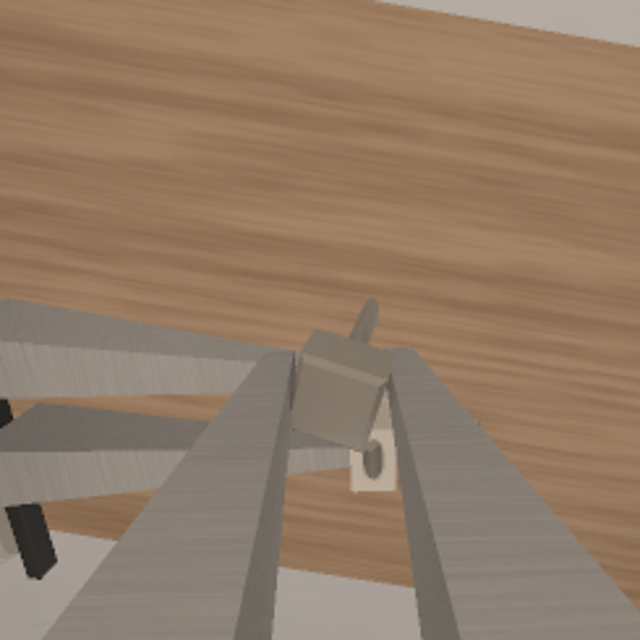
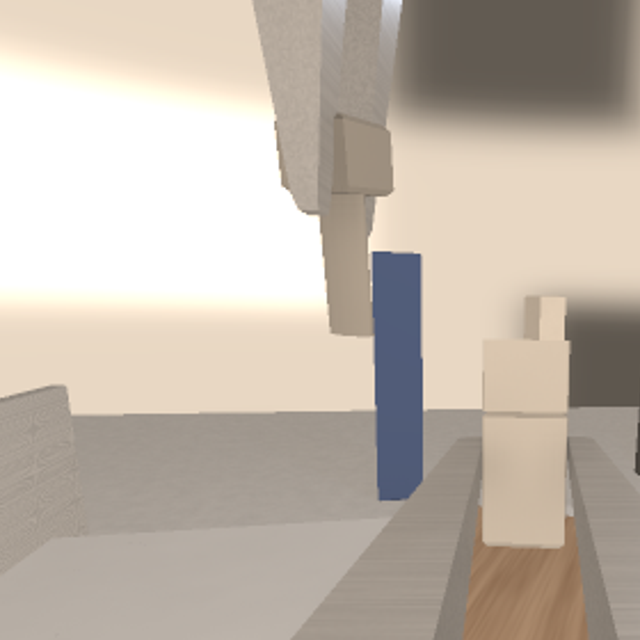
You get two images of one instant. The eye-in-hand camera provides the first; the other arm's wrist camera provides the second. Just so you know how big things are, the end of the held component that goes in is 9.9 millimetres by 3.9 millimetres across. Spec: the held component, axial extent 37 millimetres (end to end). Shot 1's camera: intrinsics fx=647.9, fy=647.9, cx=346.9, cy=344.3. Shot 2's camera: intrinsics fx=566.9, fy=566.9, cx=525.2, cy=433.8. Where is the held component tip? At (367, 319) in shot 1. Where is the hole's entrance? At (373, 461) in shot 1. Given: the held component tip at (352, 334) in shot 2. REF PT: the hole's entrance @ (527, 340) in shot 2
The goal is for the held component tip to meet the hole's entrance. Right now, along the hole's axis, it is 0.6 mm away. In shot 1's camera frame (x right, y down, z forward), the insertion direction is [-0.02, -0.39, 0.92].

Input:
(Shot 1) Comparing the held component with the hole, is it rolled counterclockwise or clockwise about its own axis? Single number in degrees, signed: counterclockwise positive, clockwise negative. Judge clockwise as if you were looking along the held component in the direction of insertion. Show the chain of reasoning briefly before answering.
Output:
Across its tip, its midline runs from (358, 316) to (376, 322)
Matched to the hole, that would run from (358, 319) to (377, 320)
So it's rolled about 16° clockwise
Answer: -16
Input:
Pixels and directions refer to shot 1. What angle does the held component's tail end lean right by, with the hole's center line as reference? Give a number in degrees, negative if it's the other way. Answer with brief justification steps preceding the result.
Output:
Tip at (367, 319)
30 mm back along its center line: (340, 385)
If it were straight, that would be at (376, 383)
The difference has a component of 36.2 px left
At about 6.11 px/mm, that's 36.2 / 6.11 = 5.9 mm
Its tail end leans asin(5.9 / 30) = 11° that way, so its tip points right
Answer: -11
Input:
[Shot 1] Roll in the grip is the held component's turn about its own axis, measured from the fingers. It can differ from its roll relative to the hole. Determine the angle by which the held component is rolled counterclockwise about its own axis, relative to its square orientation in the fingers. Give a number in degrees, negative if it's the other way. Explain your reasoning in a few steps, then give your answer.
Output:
Across its tip, its midline runs from (358, 316) to (376, 322)
Square in the fingers, that would run from (358, 319) to (377, 320)
So it's rolled about 16° clockwise
Answer: -16
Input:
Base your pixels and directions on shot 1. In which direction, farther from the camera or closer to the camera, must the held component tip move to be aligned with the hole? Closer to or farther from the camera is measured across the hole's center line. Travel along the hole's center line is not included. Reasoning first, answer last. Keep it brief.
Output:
Shot 1: tip at (367, 319), hole at (373, 461)
Shot 2: tip at (352, 334), hole at (527, 340)
Let g be the gap along the axis, d the offset away from shot 1's camera, and s the offset to the right in shot 1
s ≈ 2.4 mm
In shot 1 it looks -28.6 mm out along the axis: 0.55 g + 0.84 d - 0.01 s = -28.6
In shot 2 it looks 0.6 mm out along the axis: 1.0 g - 0.02 s = 0.6
Solving: g = 0.6 mm, d = -34.4 mm
Answer: farther
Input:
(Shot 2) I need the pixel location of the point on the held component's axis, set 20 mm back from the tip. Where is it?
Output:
(342, 226)
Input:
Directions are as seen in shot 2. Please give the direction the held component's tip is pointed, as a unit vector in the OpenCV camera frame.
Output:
[-0.02, 0.94, 0.34]
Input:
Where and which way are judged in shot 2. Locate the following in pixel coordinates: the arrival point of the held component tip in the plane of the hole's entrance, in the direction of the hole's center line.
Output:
(352, 337)
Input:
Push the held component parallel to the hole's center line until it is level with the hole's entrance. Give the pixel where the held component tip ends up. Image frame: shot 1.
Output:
(367, 318)
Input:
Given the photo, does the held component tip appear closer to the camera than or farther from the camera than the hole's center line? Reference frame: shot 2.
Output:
farther
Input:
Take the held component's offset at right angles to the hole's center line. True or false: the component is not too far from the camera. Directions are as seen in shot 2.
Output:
False
